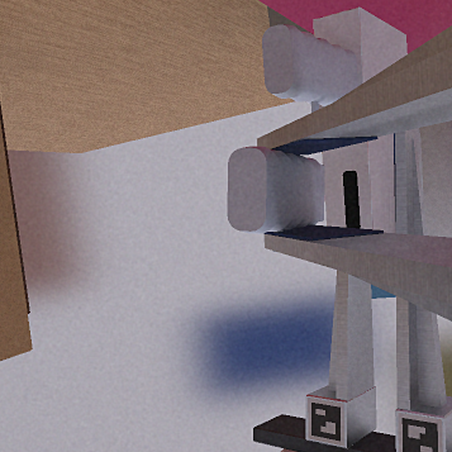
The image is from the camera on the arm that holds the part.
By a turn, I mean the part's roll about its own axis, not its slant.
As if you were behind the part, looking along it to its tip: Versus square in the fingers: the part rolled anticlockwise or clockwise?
Clockwise
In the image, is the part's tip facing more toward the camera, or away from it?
Away
